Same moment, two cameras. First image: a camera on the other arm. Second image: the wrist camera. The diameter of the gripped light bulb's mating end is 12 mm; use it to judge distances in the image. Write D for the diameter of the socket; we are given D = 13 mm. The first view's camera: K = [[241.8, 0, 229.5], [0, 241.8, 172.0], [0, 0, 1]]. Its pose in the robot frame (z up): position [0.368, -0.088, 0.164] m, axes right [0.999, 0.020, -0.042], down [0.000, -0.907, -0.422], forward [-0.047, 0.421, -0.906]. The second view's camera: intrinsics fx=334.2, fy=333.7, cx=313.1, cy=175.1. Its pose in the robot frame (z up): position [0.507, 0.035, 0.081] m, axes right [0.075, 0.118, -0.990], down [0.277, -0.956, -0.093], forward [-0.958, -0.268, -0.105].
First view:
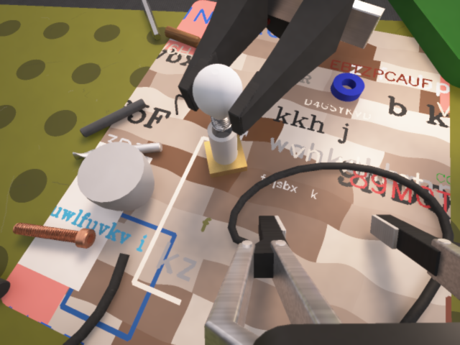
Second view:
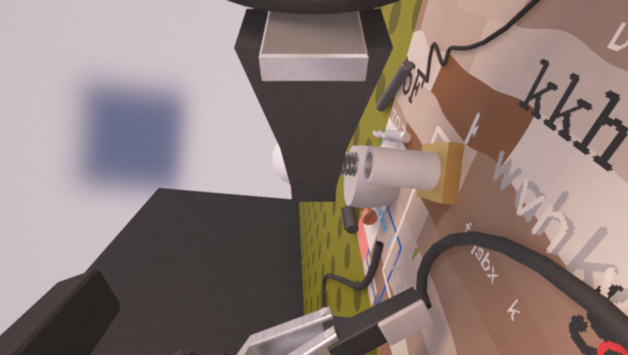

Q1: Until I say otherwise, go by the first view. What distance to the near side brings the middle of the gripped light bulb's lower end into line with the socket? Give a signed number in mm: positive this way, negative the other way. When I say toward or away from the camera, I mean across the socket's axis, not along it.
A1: -0.2

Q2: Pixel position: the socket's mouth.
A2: (221, 129)

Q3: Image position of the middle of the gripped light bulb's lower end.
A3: (221, 123)

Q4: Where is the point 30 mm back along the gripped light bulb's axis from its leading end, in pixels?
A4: (217, 86)

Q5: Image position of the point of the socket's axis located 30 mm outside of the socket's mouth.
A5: (217, 95)

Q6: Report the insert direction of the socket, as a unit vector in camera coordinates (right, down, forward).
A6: [0.04, 0.42, 0.91]

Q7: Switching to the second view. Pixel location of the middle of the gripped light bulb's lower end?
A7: (356, 164)

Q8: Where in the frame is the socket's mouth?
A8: (368, 165)

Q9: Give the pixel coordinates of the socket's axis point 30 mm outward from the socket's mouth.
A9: (305, 159)

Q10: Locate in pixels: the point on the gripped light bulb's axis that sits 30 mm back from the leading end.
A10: (292, 158)

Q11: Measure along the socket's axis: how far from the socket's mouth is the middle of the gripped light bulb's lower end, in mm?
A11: 6.1 mm

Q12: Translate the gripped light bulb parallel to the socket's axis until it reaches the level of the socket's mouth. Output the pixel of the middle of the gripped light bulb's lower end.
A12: (368, 165)

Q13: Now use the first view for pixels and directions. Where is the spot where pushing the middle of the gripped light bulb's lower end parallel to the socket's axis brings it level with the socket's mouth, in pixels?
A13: (222, 129)
